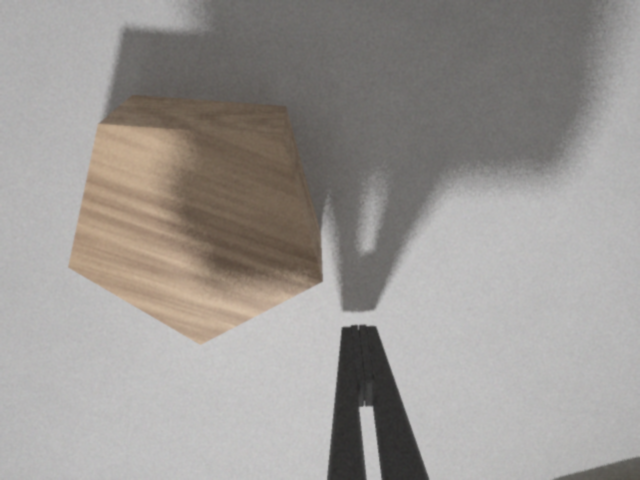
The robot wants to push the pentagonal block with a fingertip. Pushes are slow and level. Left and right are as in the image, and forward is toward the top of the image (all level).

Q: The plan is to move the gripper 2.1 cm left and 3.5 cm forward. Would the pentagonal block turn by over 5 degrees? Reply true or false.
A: true

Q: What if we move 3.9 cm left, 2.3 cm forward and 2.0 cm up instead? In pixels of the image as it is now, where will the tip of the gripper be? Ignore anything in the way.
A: (196, 317)
